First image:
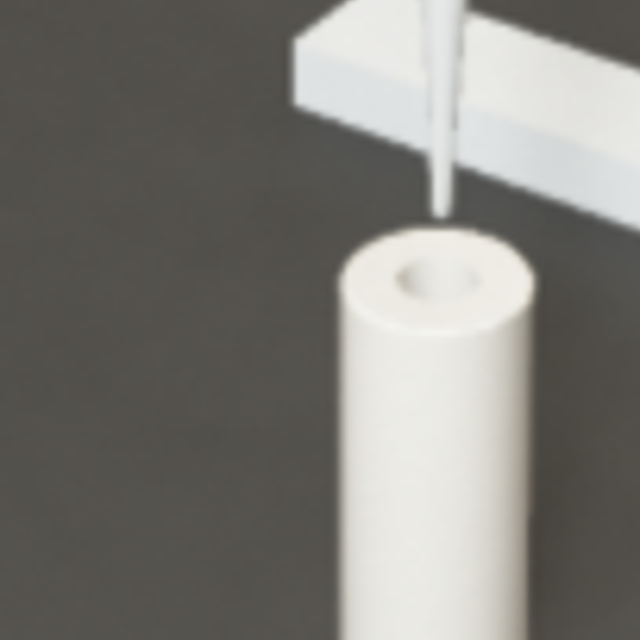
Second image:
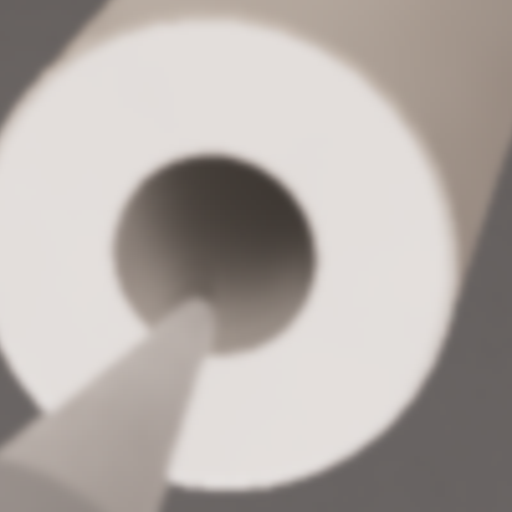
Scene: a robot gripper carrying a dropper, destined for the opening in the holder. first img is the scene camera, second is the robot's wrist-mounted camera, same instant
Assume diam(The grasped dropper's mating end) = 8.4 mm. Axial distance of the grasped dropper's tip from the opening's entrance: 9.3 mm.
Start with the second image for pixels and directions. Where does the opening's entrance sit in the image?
[214, 255]
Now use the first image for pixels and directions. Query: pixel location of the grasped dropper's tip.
[441, 212]
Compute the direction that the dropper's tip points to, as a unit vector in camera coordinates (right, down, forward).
[0.00, 0.84, 0.55]
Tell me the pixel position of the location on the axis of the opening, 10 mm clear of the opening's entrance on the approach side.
[438, 203]
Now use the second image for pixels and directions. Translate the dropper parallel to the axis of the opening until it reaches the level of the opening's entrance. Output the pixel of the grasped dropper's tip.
[224, 271]
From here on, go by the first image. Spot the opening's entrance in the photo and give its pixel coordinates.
[437, 279]
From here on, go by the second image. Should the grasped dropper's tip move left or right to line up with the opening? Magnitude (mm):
0.4 mm left
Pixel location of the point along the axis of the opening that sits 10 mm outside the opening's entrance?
[184, 308]
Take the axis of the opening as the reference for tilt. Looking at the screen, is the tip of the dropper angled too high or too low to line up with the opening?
Too low
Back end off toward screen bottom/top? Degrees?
Toward screen top, 2°
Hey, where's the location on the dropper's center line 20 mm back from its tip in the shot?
[126, 422]
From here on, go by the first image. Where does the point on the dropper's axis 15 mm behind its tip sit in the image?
[443, 92]
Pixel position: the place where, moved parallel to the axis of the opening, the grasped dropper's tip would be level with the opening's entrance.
[441, 282]
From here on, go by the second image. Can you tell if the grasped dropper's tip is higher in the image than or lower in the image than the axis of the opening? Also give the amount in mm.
0.7 mm lower
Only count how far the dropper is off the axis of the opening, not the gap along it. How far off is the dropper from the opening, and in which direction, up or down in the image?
0.7 mm down
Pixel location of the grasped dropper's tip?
[196, 320]
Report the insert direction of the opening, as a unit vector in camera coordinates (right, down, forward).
[0.03, -0.37, 0.93]
